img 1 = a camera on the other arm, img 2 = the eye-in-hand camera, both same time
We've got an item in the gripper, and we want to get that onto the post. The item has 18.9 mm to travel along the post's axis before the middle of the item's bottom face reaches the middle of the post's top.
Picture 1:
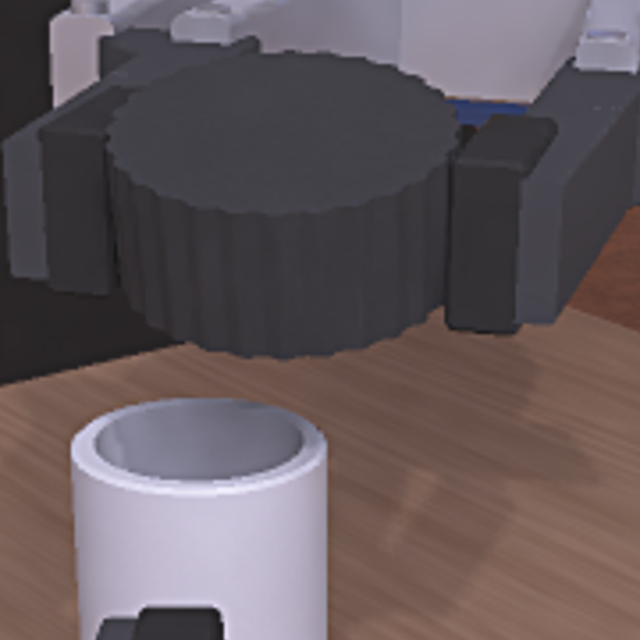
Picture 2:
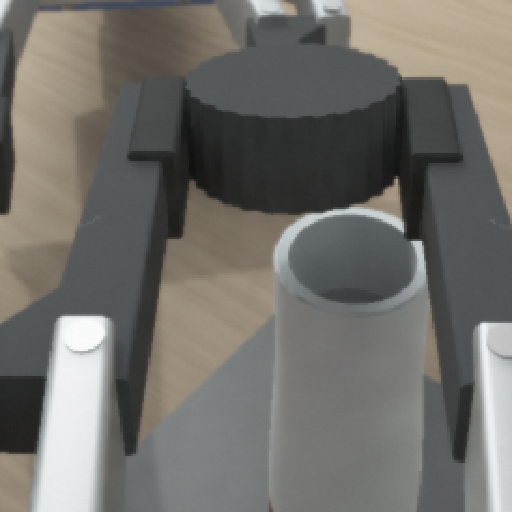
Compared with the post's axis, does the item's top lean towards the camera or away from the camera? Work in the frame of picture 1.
towards

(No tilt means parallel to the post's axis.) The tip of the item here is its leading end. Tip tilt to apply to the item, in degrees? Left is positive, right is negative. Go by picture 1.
+2.9°

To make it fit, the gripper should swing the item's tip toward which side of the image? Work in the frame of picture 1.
Left

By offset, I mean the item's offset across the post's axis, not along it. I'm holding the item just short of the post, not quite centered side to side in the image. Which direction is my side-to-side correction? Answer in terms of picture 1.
Leftward.

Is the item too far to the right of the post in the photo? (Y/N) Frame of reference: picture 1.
Y

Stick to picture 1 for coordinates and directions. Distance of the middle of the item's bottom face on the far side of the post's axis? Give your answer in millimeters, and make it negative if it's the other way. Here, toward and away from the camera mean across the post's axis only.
-2.6

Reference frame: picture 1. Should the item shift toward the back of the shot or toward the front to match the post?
Toward the back

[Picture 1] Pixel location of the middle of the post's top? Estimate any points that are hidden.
(199, 440)

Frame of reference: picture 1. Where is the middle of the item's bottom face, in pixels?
(290, 267)

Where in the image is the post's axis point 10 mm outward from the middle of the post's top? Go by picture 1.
(197, 346)

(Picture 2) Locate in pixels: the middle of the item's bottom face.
(294, 166)

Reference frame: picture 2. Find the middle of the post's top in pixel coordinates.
(352, 257)

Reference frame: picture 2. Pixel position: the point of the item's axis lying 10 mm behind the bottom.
(293, 106)

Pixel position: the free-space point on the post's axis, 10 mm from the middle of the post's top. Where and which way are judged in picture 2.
(354, 210)

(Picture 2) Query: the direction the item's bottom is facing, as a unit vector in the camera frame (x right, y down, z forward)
[0.04, 0.95, 0.32]

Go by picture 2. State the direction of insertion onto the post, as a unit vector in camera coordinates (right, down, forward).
[0.03, 0.84, 0.54]

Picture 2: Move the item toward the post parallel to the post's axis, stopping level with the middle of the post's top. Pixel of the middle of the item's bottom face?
(294, 257)

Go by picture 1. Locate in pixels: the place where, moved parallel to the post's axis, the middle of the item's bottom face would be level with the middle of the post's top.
(291, 449)
